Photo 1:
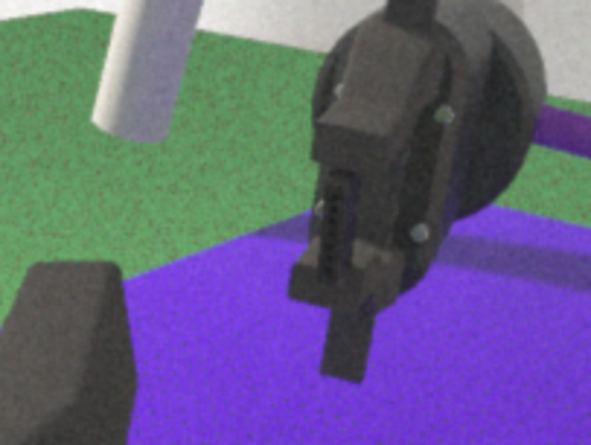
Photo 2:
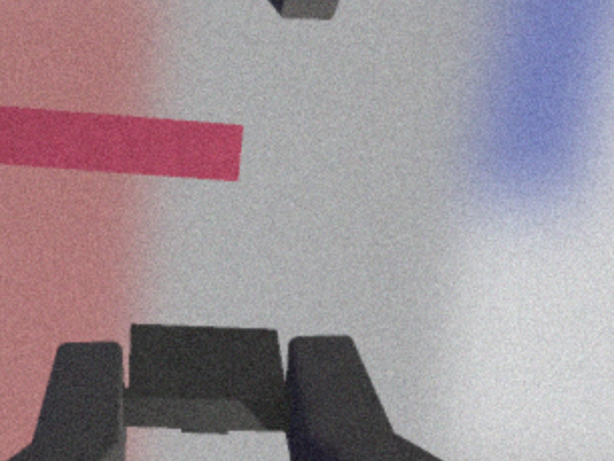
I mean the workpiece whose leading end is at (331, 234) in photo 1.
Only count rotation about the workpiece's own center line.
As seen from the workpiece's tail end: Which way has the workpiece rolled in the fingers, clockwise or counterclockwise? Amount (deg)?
Clockwise, 4 degrees

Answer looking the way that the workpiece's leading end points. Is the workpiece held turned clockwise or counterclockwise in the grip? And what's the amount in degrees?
Clockwise, 4 degrees

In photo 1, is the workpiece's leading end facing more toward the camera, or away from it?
Toward

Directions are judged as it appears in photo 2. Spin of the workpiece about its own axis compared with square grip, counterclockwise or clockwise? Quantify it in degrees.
Clockwise, 4 degrees
